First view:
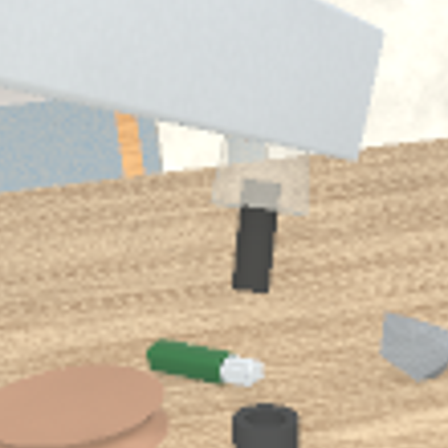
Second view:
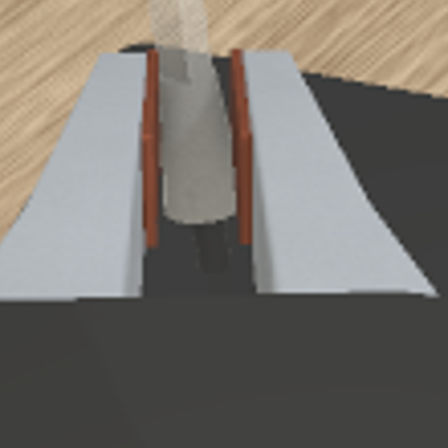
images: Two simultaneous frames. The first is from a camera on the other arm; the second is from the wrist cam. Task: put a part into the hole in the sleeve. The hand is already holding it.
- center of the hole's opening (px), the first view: [266, 417]
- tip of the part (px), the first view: [250, 291]
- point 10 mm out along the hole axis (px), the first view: [266, 341]
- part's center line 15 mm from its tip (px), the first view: [264, 160]
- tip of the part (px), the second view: [215, 265]
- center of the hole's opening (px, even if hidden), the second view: [230, 338]
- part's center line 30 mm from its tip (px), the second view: [184, 62]
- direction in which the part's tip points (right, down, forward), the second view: [0.12, 0.92, 0.37]
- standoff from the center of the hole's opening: 15.7 mm
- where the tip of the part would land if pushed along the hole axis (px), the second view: [215, 340]
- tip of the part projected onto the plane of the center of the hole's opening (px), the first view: [250, 413]
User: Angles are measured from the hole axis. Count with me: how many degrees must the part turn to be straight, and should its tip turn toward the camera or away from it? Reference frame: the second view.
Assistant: 18 degrees, away from the camera.
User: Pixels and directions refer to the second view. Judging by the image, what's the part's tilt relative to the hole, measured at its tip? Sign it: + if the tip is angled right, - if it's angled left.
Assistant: 8°
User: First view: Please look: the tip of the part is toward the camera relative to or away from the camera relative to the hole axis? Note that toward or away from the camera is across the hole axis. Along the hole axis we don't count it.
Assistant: away
